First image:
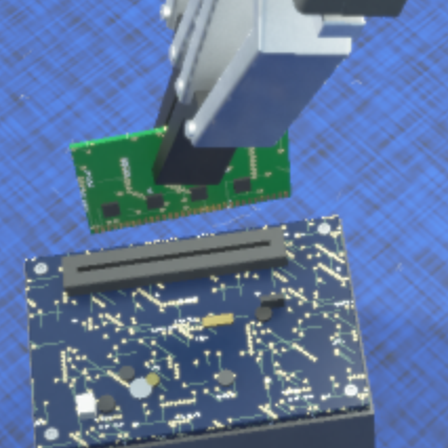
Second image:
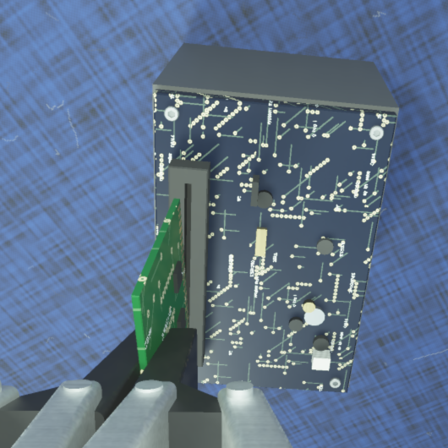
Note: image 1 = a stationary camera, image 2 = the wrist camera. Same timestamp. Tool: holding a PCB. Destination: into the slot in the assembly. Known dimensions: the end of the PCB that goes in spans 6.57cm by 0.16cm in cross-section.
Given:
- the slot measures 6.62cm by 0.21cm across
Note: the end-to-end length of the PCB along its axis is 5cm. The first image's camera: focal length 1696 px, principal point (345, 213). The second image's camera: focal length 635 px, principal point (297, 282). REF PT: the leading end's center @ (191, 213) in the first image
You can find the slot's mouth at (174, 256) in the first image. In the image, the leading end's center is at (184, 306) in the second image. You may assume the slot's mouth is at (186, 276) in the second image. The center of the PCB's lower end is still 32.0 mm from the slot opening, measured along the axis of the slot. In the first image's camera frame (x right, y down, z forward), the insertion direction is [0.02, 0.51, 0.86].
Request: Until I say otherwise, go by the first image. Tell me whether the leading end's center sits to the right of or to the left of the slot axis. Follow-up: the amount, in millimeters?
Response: Right, 8.6 mm

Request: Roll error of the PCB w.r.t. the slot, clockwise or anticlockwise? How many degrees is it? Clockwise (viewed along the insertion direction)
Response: Anticlockwise, 4 deg

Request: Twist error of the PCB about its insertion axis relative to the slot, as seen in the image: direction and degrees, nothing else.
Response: counterclockwise 4°

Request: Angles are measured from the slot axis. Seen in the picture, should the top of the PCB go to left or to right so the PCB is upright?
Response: left

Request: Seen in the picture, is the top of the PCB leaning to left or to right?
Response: right

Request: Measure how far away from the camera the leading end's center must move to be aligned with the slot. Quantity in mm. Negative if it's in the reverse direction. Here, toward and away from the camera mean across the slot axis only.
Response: 4.4

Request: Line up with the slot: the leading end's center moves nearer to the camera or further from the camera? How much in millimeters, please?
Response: Further, 4.4 mm
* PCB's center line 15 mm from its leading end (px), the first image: (187, 189)
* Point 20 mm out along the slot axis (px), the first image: (167, 226)
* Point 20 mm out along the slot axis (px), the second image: (178, 309)
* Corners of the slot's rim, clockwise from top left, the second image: (184, 185), (191, 186), (188, 354), (183, 353)
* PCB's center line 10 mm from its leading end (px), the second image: (179, 326)
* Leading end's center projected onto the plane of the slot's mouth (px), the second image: (198, 253)
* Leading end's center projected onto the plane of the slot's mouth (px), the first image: (201, 261)
